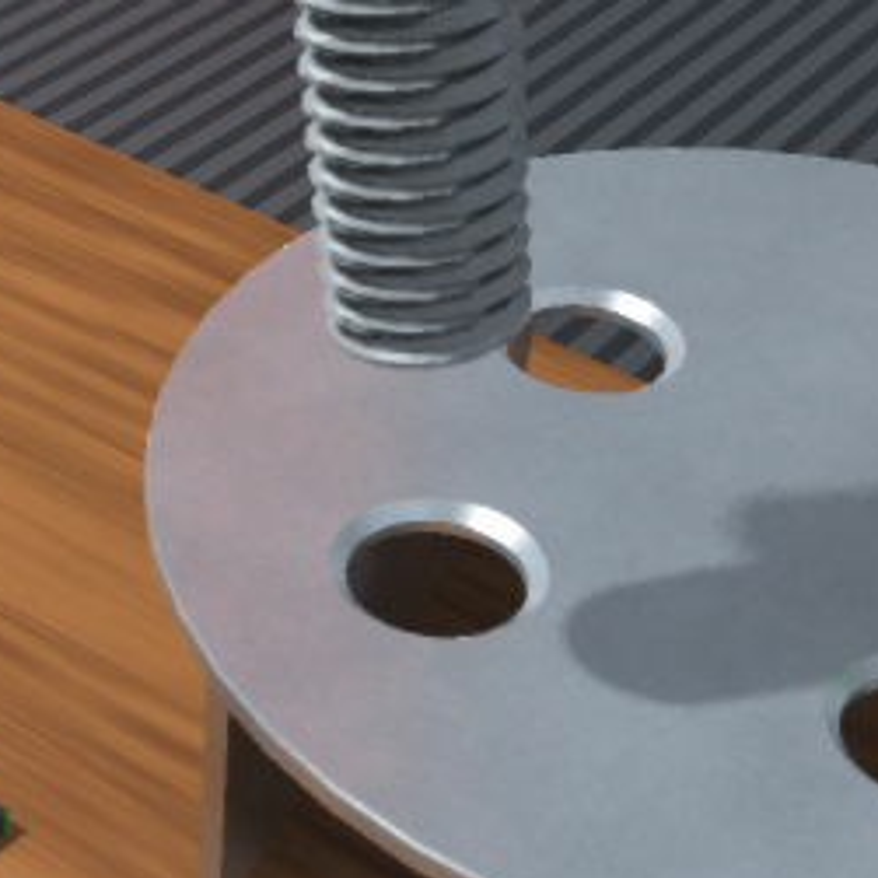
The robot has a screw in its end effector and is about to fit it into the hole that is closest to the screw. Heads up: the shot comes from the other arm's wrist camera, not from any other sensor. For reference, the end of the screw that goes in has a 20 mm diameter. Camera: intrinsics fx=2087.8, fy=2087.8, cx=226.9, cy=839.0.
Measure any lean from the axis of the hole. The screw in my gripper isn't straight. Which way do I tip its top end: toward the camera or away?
Toward the camera.
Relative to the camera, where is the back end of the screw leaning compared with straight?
Away from the camera
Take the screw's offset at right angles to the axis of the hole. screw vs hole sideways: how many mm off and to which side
4.3 mm, left
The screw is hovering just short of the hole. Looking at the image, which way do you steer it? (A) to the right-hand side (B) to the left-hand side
A
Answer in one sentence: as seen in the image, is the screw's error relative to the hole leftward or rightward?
Its error is leftward.
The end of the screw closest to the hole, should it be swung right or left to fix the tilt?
It should be swung left.
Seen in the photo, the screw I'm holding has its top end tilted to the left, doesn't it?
Yes
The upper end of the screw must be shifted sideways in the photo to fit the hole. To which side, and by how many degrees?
Right, 9.9°
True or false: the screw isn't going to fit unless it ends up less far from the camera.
False
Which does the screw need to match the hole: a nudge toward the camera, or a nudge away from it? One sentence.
It needs a nudge away from the camera.
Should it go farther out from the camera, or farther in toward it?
Farther out from the camera, 16.2 mm.
